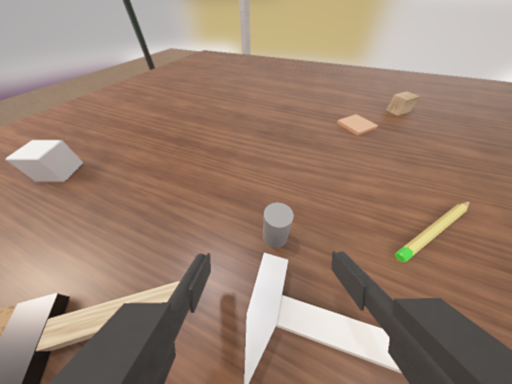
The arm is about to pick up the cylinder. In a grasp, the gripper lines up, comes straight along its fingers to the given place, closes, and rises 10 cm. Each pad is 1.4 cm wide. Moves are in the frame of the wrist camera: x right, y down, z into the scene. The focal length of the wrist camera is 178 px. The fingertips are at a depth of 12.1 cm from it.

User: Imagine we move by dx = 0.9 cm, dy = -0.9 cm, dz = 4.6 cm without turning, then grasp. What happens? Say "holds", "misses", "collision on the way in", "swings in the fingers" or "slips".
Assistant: holds
